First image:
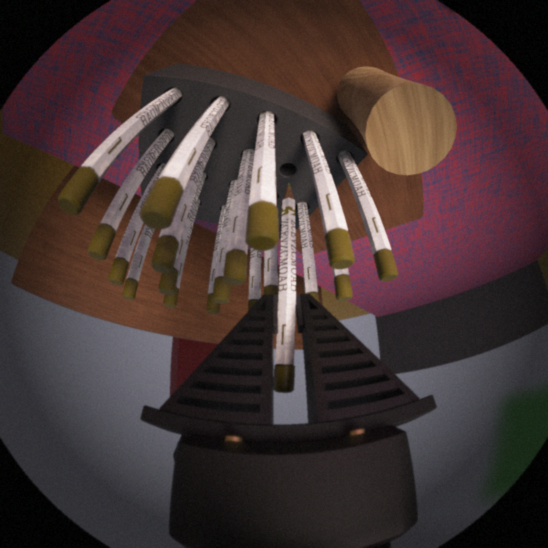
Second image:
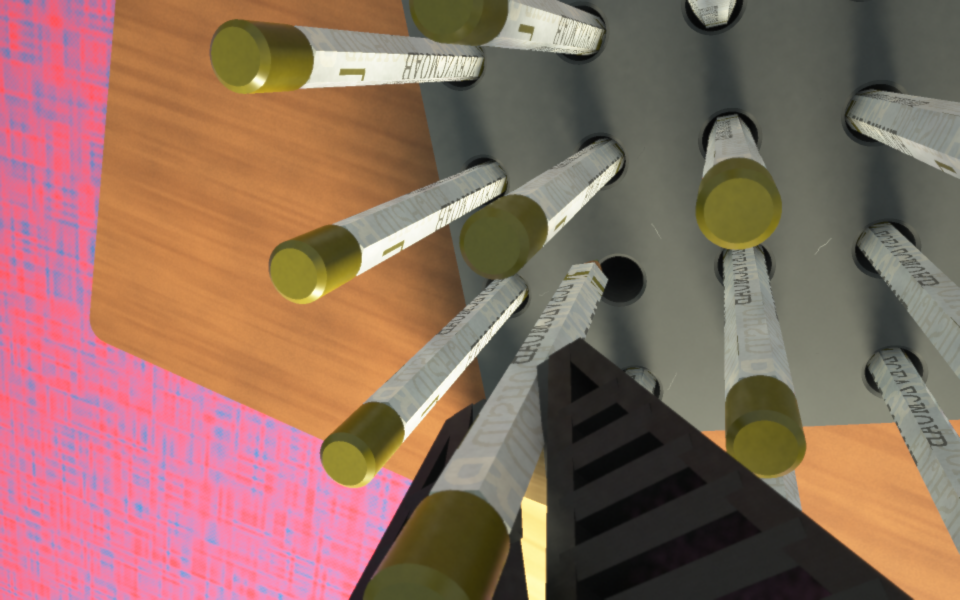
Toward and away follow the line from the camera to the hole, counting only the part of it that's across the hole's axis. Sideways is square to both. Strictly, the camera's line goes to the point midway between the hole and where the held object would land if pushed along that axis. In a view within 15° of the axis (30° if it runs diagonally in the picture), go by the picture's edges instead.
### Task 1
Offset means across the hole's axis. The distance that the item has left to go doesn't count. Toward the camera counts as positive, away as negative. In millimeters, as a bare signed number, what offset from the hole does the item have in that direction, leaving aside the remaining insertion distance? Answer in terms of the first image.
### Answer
-7.9

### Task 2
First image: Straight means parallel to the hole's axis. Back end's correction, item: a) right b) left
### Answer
a

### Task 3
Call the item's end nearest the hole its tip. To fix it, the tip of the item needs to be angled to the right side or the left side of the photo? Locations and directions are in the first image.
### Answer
It needs to be angled to the left side.

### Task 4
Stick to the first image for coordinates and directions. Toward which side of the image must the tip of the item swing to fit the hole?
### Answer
Left
